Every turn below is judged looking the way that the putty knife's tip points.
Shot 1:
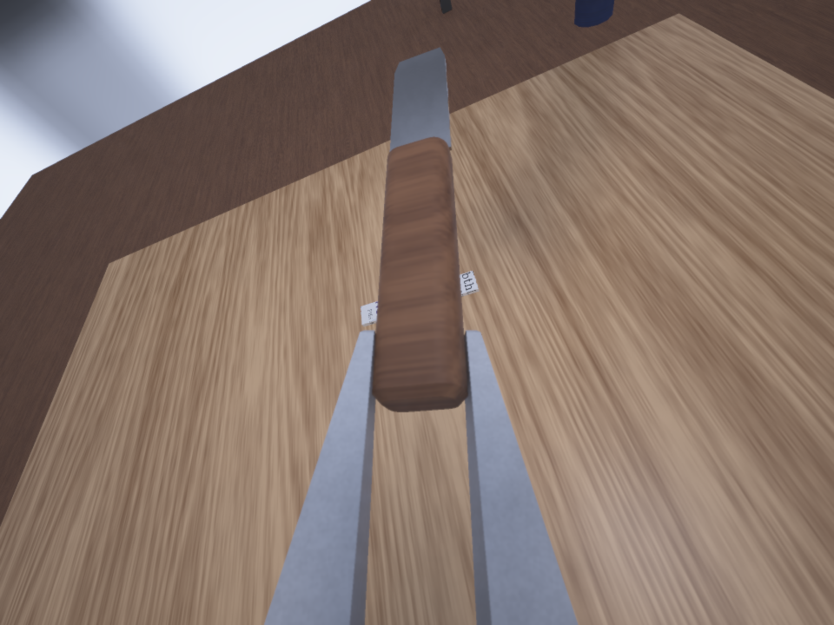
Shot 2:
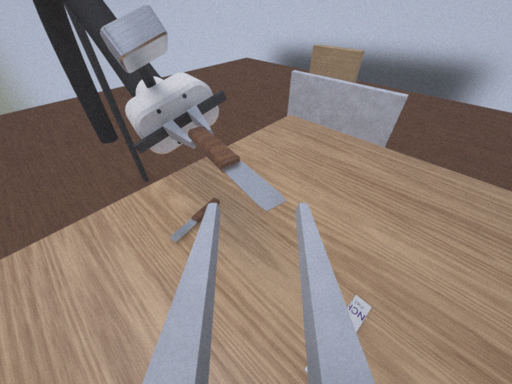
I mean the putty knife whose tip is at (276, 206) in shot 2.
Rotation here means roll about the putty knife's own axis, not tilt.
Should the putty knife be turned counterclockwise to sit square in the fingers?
no
